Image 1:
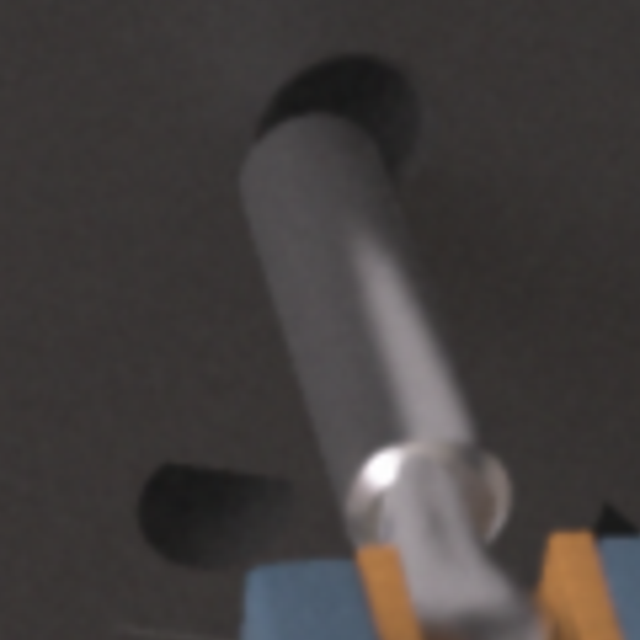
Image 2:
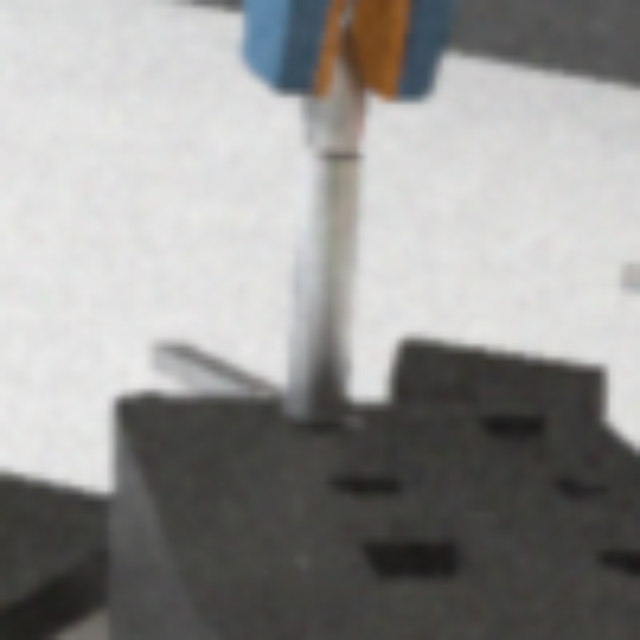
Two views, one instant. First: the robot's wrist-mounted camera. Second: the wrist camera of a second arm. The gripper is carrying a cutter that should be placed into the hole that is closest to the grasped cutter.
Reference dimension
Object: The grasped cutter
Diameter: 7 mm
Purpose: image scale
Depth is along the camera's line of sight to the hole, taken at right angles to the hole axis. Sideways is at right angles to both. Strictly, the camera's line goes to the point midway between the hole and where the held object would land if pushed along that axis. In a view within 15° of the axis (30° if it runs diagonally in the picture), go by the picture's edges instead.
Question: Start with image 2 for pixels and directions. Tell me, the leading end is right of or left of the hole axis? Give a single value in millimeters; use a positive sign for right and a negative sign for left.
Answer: -1.1

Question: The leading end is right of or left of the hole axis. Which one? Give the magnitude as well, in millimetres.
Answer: Left, 1.1 mm

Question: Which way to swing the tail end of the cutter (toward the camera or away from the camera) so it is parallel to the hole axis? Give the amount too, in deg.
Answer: Toward, 1 degree

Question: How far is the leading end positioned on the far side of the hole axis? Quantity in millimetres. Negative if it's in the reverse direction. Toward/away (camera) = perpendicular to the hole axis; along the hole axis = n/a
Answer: -2.2

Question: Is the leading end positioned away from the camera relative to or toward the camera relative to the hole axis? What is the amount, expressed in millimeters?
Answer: Toward, 2.2 mm
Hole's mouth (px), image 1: x=347, y=134
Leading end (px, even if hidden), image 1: x=308, y=171
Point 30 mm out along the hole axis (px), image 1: x=471, y=494
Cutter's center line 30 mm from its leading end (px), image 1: x=433, y=524
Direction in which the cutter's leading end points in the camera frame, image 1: [-0.04, -0.62, 0.78]
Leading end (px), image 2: x=316, y=420
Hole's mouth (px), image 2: x=325, y=421
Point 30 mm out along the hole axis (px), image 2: x=342, y=148
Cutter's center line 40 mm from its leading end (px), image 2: x=337, y=43
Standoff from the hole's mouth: 0.7 mm
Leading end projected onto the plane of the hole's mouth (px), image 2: x=315, y=426
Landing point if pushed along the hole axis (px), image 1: x=306, y=163
